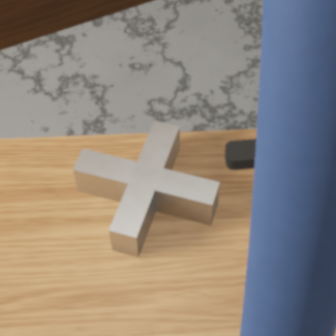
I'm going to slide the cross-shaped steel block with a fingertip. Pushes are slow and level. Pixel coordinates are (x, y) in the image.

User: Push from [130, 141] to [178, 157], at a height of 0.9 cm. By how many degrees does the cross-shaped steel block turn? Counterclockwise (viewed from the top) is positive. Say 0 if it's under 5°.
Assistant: -33
